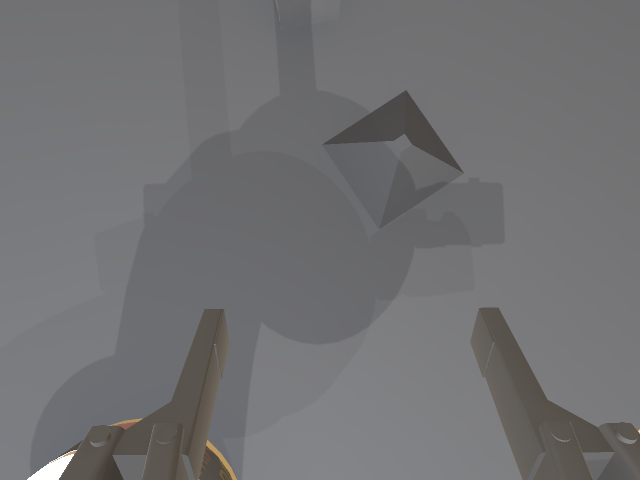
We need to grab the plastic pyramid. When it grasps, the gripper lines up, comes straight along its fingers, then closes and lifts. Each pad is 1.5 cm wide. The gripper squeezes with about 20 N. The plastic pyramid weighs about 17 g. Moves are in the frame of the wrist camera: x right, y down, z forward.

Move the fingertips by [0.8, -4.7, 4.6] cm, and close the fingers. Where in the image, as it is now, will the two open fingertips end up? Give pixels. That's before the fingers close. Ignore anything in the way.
[268, 191] and [457, 190]

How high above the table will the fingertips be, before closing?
1.1 cm

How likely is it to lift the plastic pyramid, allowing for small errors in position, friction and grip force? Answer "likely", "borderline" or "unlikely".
unlikely

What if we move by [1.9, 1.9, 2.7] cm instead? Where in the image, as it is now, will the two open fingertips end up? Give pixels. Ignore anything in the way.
[292, 363] and [501, 362]

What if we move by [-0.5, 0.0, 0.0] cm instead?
[210, 326] and [458, 325]

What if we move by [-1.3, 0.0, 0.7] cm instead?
[191, 322] and [427, 321]

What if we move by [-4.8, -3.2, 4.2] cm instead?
[128, 228] and [321, 228]
